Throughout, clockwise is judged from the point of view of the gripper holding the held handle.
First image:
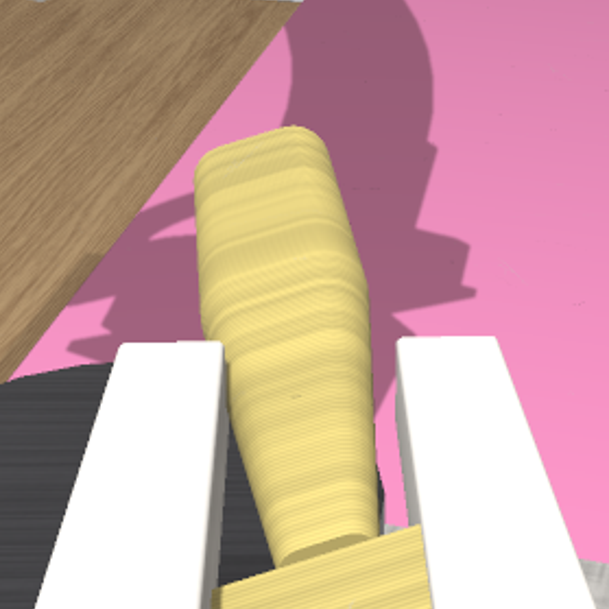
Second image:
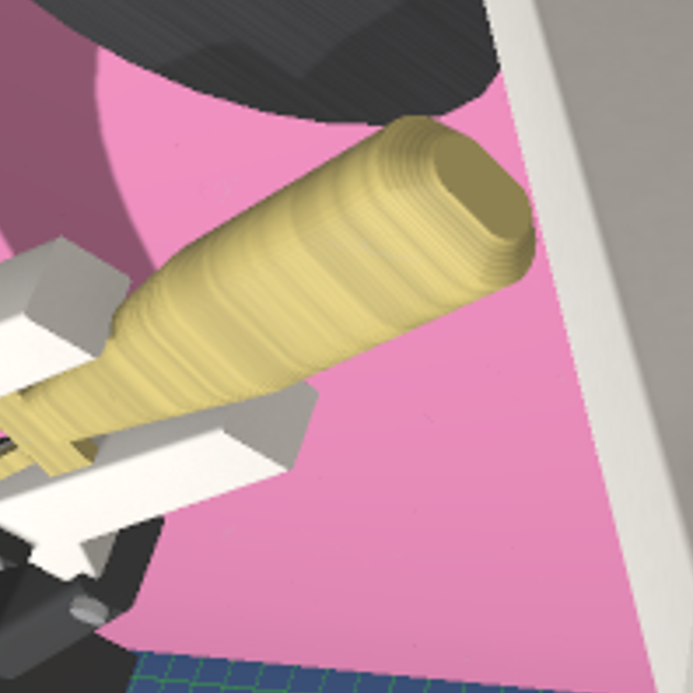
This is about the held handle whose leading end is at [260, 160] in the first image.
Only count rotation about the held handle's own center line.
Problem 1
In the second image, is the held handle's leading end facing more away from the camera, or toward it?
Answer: Toward
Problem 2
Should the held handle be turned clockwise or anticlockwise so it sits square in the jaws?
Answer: Clockwise
